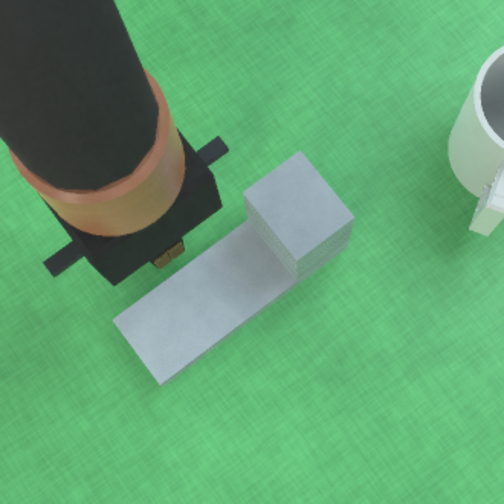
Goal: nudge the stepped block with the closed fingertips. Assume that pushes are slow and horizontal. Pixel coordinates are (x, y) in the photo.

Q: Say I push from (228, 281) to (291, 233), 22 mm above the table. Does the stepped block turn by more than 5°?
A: No
